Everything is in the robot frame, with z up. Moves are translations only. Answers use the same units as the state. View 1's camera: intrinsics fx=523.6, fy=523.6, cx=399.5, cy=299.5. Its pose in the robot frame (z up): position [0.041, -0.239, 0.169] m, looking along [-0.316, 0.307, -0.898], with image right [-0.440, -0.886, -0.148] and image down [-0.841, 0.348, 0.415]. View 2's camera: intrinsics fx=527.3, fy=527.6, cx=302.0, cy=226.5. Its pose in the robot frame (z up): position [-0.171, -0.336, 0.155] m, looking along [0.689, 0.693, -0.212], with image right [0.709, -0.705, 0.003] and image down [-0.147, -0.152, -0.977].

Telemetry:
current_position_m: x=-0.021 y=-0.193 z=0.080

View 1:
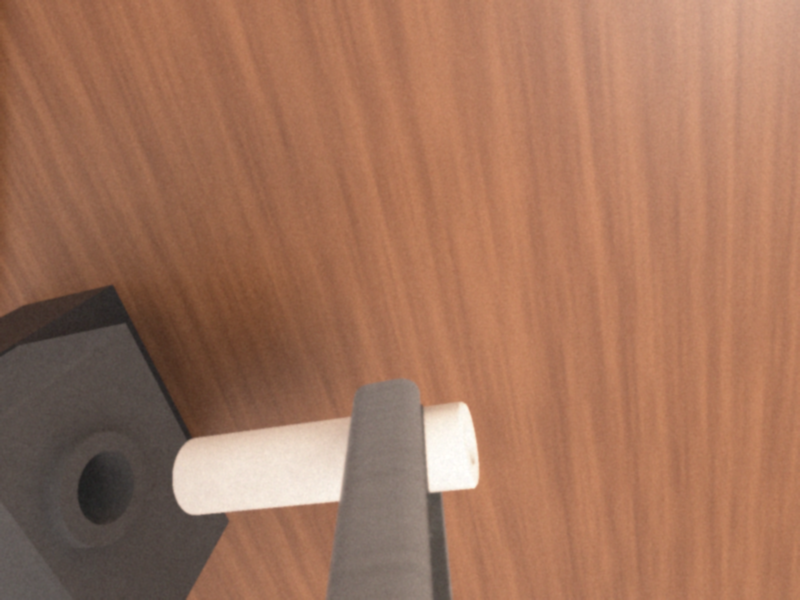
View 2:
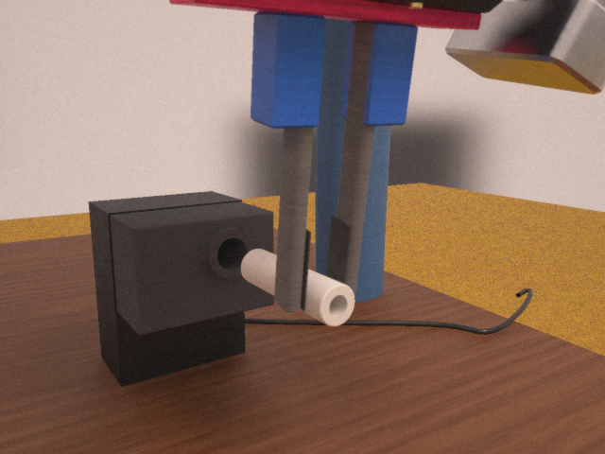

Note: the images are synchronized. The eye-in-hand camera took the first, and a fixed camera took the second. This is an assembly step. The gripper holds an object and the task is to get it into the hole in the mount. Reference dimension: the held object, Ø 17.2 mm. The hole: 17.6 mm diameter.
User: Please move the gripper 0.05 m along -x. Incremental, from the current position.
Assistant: x=-0.050 y=0.000 z=0.000
